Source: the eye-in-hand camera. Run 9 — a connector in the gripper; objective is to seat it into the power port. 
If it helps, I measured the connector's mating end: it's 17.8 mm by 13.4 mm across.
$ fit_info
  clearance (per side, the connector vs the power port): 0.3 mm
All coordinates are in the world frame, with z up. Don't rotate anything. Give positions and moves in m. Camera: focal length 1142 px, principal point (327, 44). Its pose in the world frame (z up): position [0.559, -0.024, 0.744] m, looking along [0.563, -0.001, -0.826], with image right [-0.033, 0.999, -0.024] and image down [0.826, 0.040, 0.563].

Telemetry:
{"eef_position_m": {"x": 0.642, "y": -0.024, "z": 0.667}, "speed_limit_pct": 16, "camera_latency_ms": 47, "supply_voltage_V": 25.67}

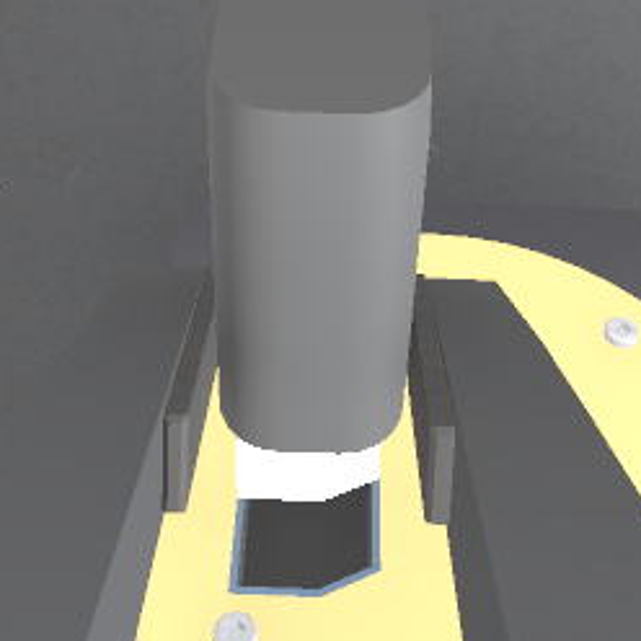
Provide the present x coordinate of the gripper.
0.642
